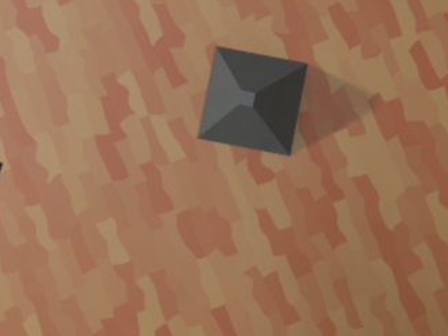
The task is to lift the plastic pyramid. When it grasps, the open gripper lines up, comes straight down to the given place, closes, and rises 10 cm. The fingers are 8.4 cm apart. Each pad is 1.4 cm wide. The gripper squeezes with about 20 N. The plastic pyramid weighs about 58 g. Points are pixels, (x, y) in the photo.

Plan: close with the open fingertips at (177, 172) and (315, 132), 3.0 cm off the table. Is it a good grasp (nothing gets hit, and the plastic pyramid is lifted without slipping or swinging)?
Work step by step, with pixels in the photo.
Way in: clear.
Between the pads: nothing. They close 0.4 cm to the side of it.
Answer: No
